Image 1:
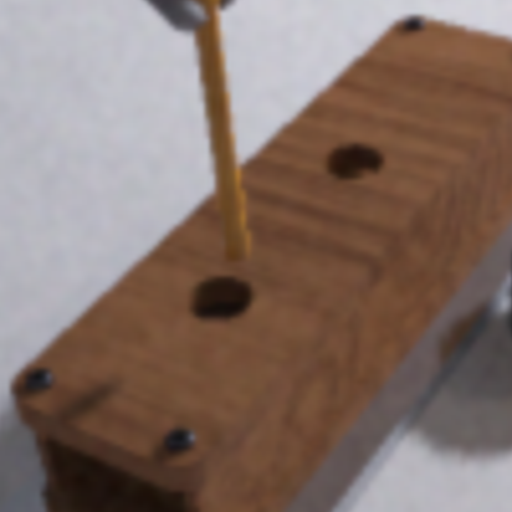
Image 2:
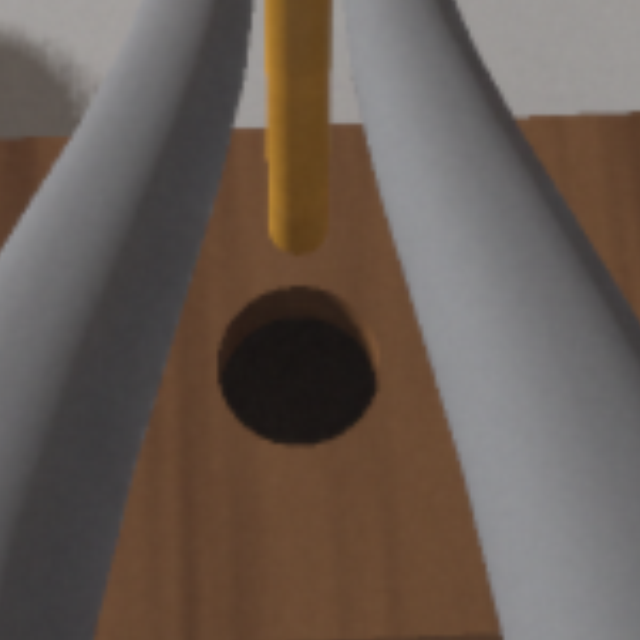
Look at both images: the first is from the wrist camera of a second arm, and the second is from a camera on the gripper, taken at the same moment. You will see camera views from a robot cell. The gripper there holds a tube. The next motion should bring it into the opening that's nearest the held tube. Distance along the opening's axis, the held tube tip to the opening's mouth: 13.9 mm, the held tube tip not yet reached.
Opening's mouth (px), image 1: x=220, y=298
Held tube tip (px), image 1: x=237, y=254
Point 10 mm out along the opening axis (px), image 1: x=214, y=259
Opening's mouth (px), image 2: x=298, y=364
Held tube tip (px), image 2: x=298, y=227
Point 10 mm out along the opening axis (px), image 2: x=298, y=319
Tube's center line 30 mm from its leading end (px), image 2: x=298, y=51
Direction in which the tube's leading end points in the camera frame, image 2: [0.00, 0.59, 0.81]
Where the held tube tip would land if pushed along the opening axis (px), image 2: x=298, y=293
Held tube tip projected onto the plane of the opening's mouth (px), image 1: x=244, y=308
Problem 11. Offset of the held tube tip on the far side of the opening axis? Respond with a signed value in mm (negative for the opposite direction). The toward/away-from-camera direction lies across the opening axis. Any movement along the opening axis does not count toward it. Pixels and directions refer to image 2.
6.1
